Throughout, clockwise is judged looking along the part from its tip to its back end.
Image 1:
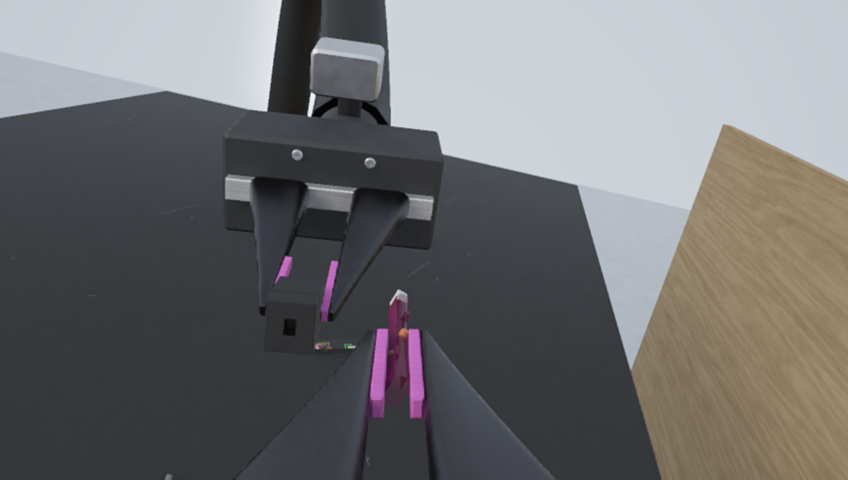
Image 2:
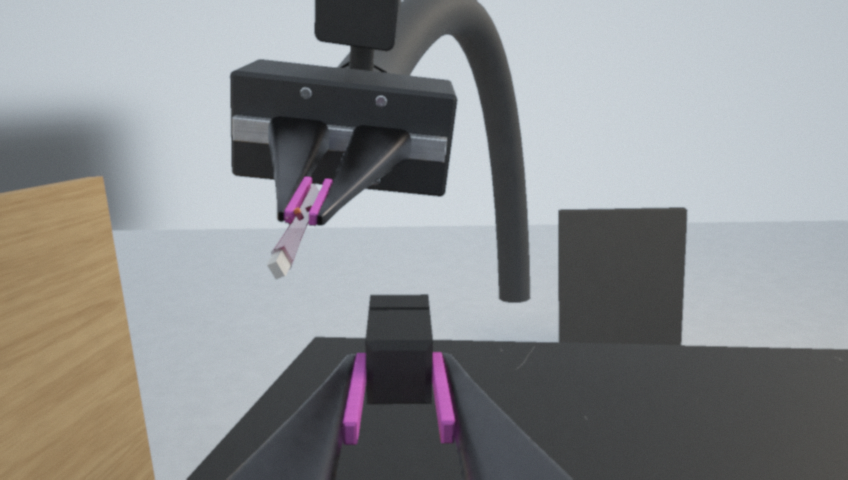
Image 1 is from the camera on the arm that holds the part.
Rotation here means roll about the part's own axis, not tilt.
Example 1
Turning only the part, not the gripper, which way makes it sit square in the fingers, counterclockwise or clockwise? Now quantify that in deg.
30 degrees clockwise
